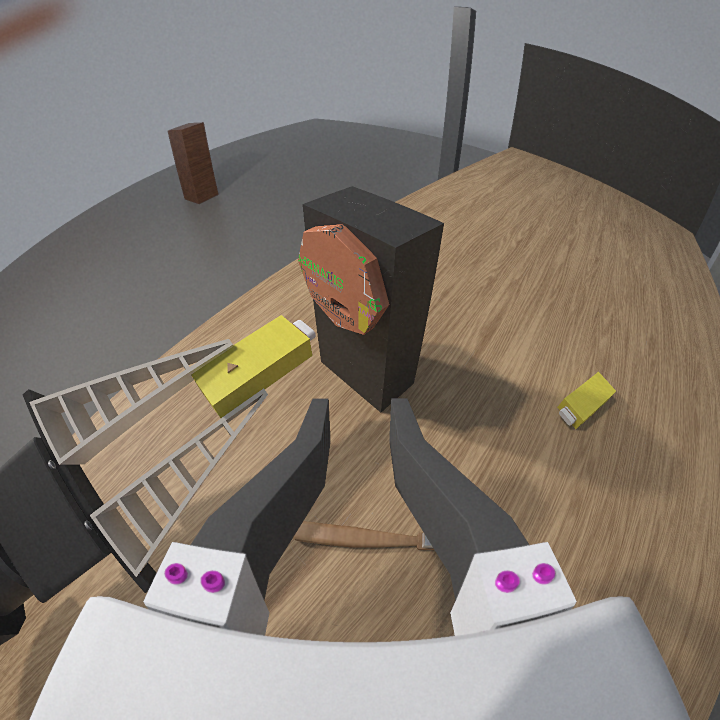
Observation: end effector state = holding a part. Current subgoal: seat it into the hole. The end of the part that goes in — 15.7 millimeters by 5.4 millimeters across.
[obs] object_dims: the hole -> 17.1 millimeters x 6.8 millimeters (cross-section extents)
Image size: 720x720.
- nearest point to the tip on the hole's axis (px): (308, 326)
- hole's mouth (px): (339, 307)
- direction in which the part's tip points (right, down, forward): [0.71, -0.54, 0.45]
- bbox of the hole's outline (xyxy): [330, 297, 350, 316]
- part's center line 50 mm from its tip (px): (232, 378)
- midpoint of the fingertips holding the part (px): (247, 369)

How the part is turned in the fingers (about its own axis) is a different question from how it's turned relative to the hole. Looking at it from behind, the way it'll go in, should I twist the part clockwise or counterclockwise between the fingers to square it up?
clockwise

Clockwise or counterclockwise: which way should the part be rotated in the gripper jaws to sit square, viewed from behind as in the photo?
Clockwise
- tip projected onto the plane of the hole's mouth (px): (338, 308)
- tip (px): (307, 328)
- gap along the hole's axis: 23 mm

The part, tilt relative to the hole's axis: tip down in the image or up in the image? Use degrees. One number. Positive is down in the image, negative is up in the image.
0
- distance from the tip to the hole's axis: 3 mm
